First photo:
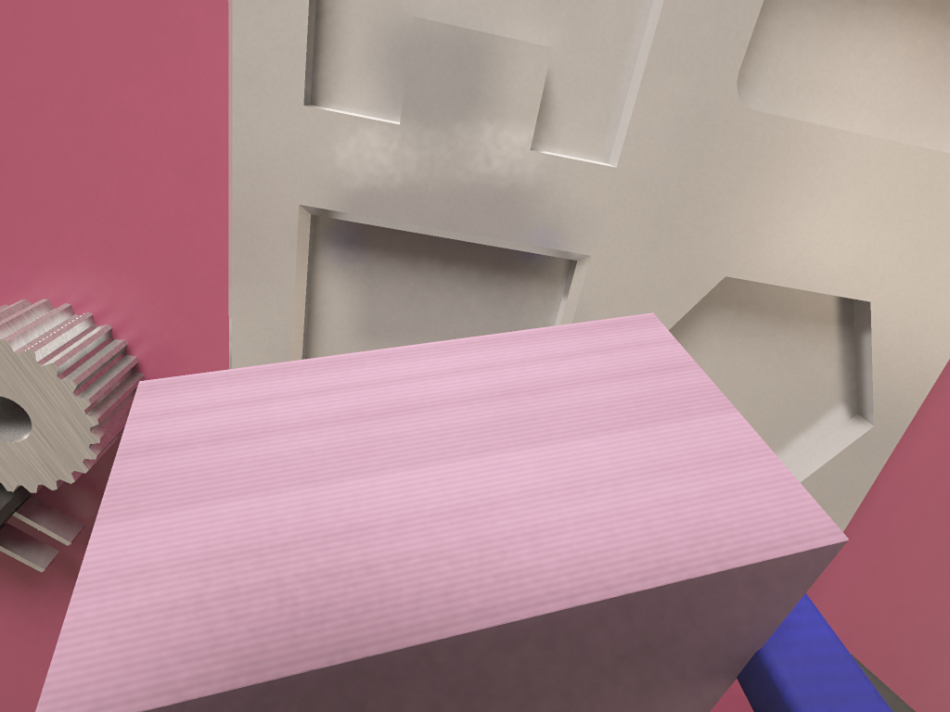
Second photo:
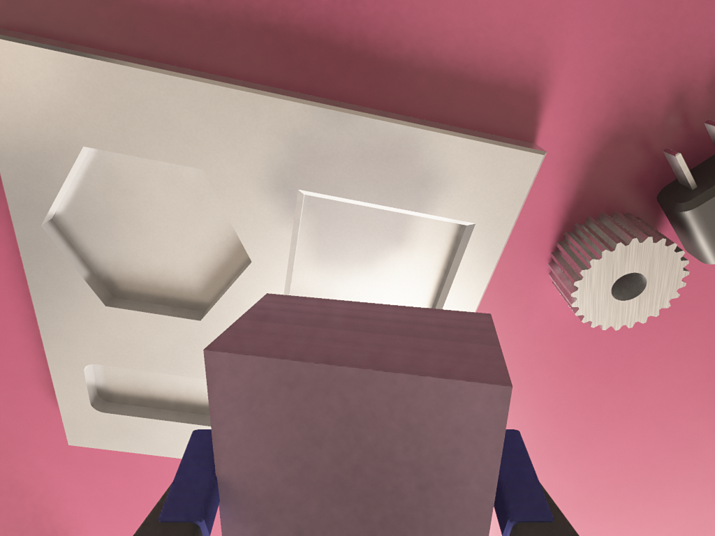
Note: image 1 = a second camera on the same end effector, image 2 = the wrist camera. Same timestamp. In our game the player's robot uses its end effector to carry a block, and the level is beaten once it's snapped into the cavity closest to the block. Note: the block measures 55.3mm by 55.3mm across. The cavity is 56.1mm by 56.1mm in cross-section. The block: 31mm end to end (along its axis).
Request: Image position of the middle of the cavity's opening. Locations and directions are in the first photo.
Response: (427, 362)
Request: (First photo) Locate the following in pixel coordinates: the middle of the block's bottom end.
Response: (427, 500)
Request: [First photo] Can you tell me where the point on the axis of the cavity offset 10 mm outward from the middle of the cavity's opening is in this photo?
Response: (427, 383)
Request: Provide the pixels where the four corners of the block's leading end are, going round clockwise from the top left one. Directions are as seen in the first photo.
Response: (139, 380), (652, 312), (583, 564), (264, 636)
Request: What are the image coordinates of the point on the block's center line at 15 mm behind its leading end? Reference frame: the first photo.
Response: (450, 601)
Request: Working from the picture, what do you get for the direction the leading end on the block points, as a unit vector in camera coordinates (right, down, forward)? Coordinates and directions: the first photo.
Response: [-0.24, -0.63, 0.74]
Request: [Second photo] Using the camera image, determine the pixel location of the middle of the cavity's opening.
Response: (369, 282)
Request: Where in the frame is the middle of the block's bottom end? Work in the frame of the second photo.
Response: (370, 399)
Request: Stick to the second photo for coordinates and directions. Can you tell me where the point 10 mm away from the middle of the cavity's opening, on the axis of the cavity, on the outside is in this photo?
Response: (369, 297)
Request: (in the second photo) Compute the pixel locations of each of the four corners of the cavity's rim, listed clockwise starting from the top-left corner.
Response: (303, 196), (468, 227), (421, 350), (284, 328)
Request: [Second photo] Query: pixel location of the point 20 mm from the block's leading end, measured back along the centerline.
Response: (356, 452)
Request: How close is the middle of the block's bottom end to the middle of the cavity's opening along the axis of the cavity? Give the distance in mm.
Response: 51.7 mm
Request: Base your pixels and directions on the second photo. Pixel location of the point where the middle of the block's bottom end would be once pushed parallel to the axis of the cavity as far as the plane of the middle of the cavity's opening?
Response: (366, 290)
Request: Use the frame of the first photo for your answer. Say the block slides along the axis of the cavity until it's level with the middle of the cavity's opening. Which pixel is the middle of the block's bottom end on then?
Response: (432, 347)
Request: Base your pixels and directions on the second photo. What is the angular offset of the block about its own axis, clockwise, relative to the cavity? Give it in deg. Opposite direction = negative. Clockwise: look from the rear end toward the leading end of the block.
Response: -11.5
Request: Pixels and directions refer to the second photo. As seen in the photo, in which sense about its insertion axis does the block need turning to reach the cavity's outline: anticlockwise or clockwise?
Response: clockwise
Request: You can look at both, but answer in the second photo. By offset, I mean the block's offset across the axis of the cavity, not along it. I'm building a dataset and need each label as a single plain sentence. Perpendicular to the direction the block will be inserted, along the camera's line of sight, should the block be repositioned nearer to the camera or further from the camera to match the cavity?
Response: It should be repositioned nearer to the camera.
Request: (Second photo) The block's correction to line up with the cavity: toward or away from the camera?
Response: Toward
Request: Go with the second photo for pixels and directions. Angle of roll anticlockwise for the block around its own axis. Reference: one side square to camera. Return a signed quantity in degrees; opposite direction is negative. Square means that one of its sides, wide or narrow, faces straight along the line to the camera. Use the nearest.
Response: +10.8
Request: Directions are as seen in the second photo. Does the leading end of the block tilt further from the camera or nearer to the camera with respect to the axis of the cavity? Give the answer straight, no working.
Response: Further
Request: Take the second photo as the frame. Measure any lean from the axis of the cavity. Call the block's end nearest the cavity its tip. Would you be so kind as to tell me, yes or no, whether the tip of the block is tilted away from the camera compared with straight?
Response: Yes
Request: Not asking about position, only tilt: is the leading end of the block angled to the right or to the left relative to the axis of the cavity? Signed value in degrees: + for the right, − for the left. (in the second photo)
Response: +10.0
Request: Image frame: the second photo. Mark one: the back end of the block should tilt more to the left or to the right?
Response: right
